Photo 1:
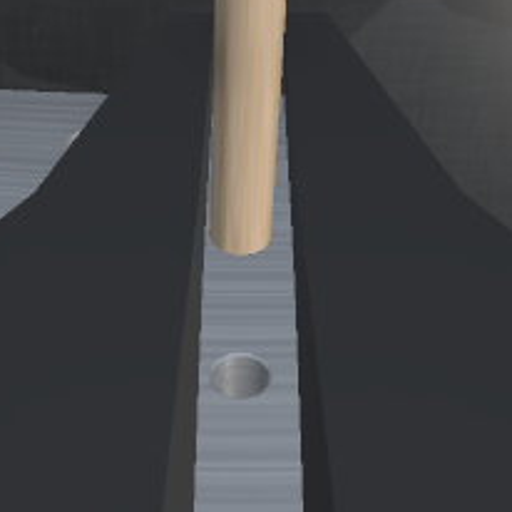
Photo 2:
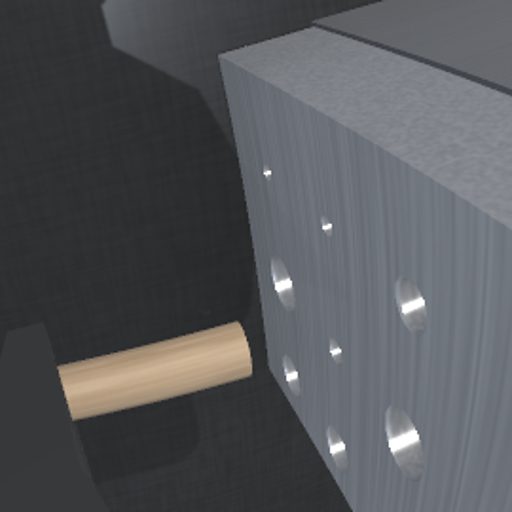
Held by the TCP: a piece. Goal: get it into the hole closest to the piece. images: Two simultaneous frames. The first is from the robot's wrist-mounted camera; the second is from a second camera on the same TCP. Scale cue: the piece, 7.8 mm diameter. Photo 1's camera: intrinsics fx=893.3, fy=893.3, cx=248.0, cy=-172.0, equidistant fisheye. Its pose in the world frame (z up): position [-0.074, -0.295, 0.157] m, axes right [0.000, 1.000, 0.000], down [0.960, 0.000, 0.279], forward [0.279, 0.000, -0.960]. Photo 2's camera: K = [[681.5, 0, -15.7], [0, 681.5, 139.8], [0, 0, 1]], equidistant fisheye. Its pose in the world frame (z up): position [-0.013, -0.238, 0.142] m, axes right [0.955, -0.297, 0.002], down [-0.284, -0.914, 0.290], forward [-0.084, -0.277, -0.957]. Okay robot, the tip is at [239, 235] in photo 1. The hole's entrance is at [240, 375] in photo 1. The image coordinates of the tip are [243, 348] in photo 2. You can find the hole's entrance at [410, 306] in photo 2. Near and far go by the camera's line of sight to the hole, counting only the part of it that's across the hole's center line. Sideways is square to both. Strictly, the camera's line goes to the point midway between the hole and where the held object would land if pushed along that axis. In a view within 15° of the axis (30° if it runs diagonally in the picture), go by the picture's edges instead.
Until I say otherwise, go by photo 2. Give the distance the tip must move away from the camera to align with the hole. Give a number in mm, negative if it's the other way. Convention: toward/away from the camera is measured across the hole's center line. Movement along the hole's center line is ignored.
-3.3
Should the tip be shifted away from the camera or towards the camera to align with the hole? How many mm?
Towards, 3.3 mm
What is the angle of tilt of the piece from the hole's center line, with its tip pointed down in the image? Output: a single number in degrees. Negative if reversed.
3
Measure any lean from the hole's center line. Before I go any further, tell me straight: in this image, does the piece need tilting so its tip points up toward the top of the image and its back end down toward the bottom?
Yes
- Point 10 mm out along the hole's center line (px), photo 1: [240, 329]
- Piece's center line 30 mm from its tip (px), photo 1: [249, 29]
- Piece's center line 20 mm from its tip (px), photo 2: [98, 386]
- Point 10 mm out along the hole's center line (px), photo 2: [348, 331]
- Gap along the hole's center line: 23.8 mm
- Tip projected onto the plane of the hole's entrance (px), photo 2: [395, 291]
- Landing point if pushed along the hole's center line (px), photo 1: [240, 352]
